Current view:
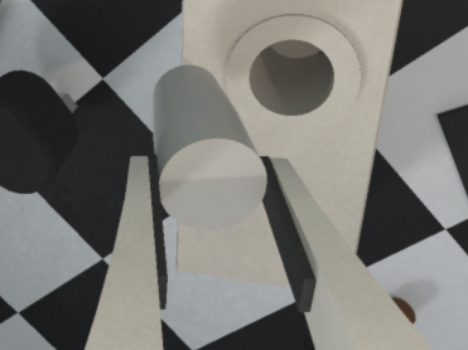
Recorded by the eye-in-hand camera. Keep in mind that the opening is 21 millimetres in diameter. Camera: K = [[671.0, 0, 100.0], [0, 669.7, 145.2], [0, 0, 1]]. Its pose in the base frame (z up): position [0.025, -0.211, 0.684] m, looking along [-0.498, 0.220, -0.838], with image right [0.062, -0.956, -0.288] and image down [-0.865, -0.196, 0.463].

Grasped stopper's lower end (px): [186, 96]
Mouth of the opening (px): [291, 78]
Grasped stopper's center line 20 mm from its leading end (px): [197, 132]
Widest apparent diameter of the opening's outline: 85 px
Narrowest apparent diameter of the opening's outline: 76 px
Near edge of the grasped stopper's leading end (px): [193, 65]
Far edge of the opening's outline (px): [278, 114]
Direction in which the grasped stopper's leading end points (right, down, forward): [-0.01, -0.48, 0.88]
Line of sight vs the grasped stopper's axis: 26 degrees
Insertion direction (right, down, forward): [0.29, -0.46, 0.84]
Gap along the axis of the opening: 9.8 mm
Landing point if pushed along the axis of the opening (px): [193, 81]
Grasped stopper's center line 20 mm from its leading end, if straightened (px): [170, 130]
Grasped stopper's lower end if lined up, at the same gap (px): [288, 94]

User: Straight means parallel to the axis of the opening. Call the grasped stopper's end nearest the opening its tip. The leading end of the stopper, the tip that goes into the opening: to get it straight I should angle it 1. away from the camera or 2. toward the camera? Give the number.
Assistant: 2

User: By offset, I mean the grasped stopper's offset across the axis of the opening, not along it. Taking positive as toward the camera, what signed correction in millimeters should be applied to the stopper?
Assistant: +7.8 mm

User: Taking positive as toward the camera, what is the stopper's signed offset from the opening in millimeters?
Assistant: -7.8 mm

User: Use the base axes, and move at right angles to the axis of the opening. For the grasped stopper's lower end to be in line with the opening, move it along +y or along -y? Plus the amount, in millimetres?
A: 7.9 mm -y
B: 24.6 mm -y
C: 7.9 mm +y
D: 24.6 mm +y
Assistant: B

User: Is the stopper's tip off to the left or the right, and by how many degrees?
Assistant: The left, 17°

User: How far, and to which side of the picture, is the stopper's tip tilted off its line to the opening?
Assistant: 17° to the left

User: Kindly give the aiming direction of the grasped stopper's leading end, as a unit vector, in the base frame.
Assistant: [-0.02, 0.30, -0.96]

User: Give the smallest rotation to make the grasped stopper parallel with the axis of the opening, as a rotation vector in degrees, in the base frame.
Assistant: [-17, -1, 0]

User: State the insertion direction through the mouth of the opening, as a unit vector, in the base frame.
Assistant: [0.00, 0.00, -1.00]
